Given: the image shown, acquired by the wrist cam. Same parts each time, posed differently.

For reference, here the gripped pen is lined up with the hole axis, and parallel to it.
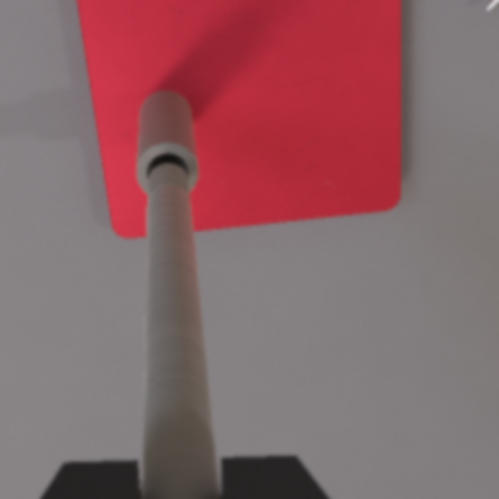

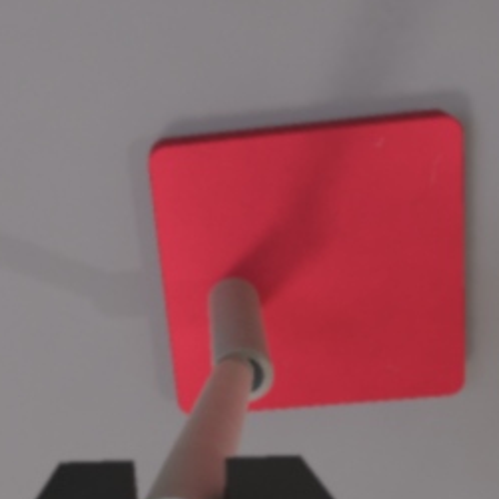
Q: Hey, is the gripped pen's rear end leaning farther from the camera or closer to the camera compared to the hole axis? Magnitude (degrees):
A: 21° closer
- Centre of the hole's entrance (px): x=243, y=376

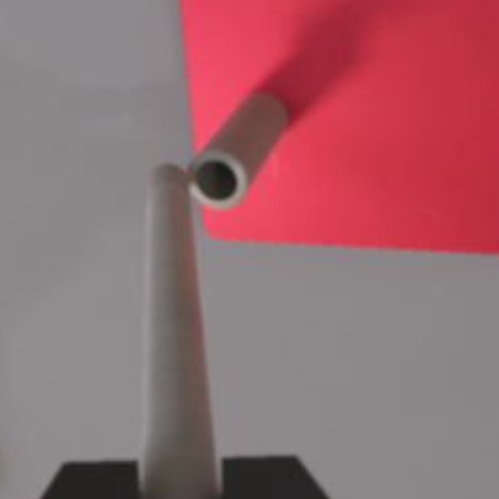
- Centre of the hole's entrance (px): x=216, y=180

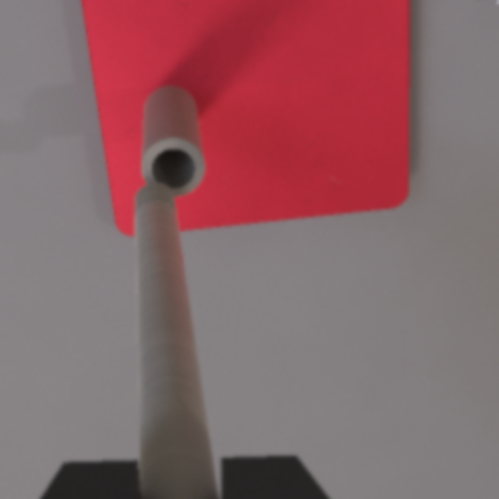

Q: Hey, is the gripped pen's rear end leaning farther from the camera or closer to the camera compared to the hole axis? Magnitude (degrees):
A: 3° closer
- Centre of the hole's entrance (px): x=173, y=168

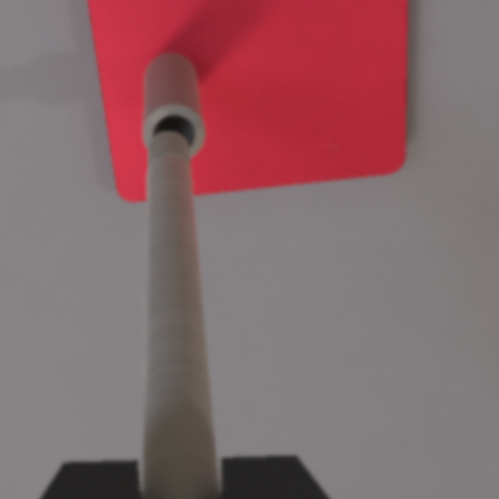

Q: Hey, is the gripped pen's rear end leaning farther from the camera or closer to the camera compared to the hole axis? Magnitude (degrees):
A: 3° farther
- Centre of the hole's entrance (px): x=174, y=134

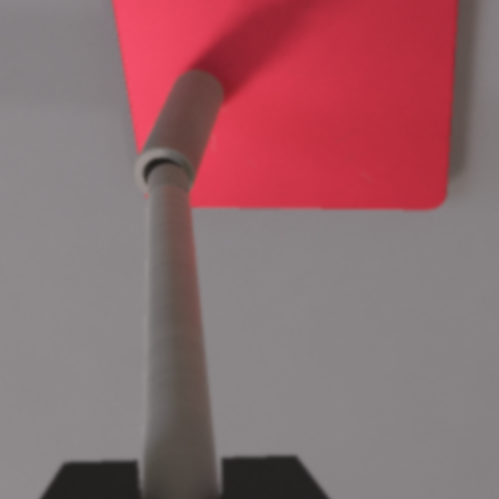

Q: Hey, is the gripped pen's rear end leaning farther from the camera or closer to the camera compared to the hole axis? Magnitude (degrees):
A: 14° closer
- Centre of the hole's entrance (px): x=163, y=175
